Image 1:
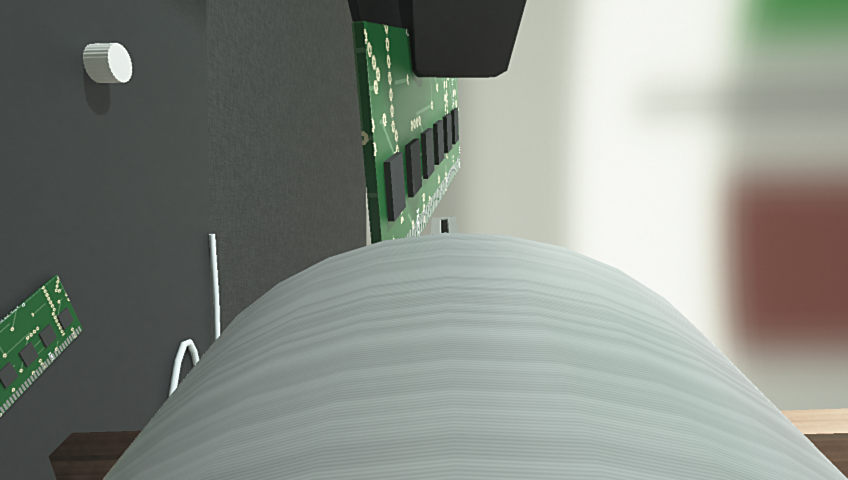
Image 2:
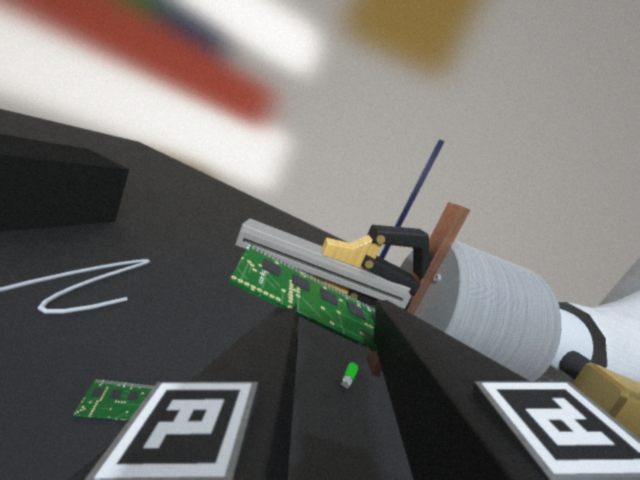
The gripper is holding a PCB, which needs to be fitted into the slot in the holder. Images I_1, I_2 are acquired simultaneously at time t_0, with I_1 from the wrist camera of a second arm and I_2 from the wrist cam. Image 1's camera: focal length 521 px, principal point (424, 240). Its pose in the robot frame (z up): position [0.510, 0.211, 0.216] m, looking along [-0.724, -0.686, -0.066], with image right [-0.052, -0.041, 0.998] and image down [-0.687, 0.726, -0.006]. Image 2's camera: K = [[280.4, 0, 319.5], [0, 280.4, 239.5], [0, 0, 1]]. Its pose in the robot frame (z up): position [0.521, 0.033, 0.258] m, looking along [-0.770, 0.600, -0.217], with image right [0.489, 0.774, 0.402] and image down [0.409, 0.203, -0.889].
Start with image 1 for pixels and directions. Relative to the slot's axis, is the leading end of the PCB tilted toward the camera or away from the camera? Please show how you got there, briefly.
If it were straight, the PCB would be seen about 80° from end-on
It's seen about 74° from end-on
Its back end leans 80 - 74 = 6° toward the camera, so its leading end points away from the camera
Answer: Away
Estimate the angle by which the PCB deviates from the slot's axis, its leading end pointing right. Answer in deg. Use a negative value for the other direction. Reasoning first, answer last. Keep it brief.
Leading end at (432, 208)
20 mm back along its center line: (428, 120)
If it were straight, that would be at (428, 119)
The difference has a component of 0.4 px right
At about 4.58 px/mm, that's 0.4 / 4.58 = 0.1 mm
Its back end leans asin(0.1 / 20) = 0° that way
Answer: 0
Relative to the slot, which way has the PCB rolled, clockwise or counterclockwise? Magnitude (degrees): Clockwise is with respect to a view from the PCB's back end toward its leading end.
Clockwise, 9 degrees
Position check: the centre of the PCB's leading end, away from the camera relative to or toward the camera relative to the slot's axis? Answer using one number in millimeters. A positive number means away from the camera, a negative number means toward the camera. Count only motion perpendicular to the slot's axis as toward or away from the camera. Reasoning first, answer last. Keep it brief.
Image 1: leading end at (432, 208), slot at (445, 256)
Image 2: leading end at (332, 288), slot at (325, 271)
Let g be the gap along the axis, d the offset away from image 1's camera, and s the offset to the right in image 1
s ≈ -2.5 mm
In image 1 it looks 10.9 mm out along the axis: 0.96 g + 0.27 d = 10.9
In image 2 it looks 3.7 mm across the axis (right is positive): -0.93 d + 0.36 s = 3.7
Solving: g = 12.7 mm, d = -4.9 mm
Answer: -4.9
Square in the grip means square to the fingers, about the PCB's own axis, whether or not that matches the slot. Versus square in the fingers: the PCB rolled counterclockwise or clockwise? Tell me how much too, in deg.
Clockwise, 30 degrees
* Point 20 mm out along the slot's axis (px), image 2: (325, 287)
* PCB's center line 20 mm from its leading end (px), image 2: (338, 310)
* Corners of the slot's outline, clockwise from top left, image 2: (247, 239), (400, 297), (399, 301), (246, 243)
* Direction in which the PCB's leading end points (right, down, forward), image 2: [-0.07, -0.29, 0.95]
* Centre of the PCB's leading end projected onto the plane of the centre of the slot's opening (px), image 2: (332, 278)
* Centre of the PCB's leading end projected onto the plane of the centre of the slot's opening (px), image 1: (435, 262)
